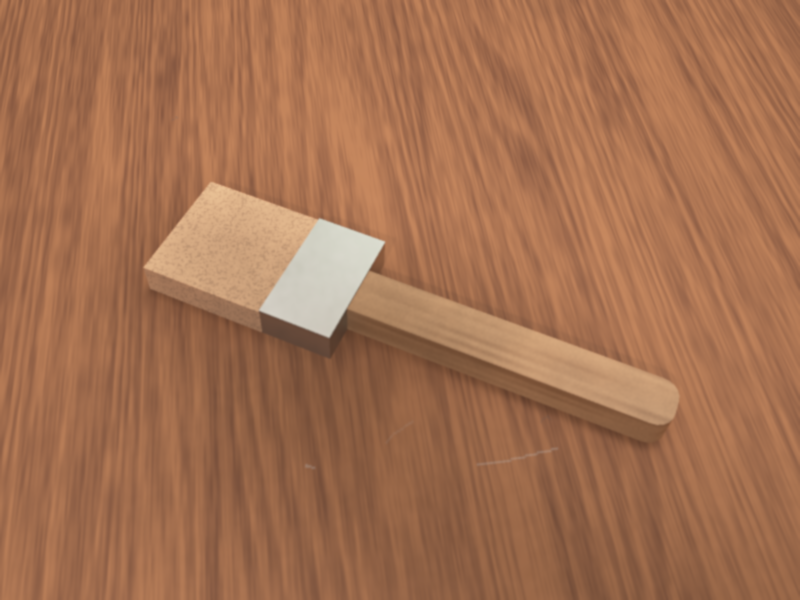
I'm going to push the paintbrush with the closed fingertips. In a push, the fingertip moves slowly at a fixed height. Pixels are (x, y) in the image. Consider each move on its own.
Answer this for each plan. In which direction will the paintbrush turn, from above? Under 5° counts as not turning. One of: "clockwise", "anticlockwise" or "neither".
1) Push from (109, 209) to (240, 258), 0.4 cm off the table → neither
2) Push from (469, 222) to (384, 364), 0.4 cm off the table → clockwise
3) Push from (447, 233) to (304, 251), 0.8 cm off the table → anticlockwise
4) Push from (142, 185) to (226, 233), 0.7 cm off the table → neither
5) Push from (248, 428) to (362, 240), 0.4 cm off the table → clockwise
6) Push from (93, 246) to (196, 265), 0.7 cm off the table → neither
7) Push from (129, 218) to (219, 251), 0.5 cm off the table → neither
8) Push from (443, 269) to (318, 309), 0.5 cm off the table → neither
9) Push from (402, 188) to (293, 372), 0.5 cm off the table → anticlockwise
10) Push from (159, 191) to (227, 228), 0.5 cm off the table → neither
